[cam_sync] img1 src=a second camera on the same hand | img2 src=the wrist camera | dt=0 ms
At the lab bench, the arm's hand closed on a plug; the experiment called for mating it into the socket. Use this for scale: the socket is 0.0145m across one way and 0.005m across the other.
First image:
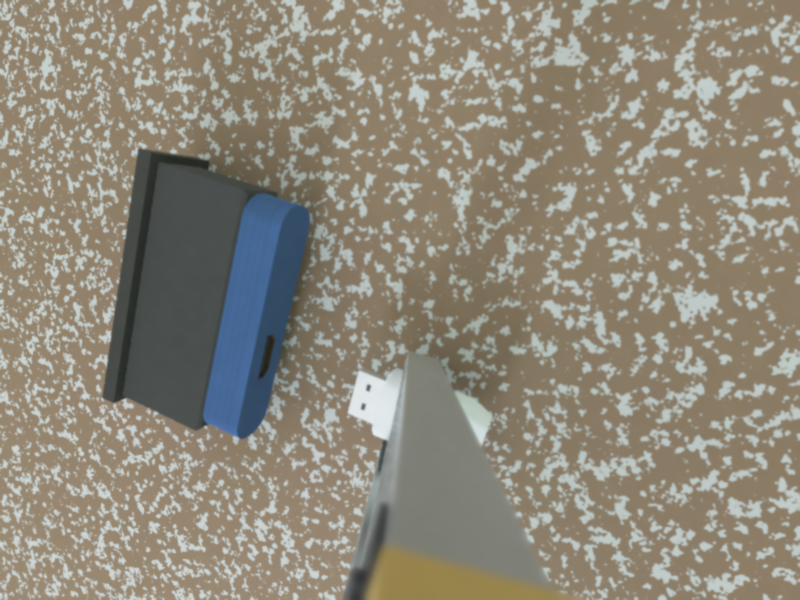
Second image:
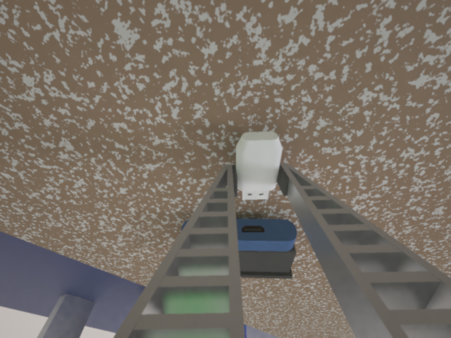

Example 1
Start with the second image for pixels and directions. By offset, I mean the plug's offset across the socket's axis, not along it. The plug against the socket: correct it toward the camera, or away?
toward the camera

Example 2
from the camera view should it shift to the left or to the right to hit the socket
to the right
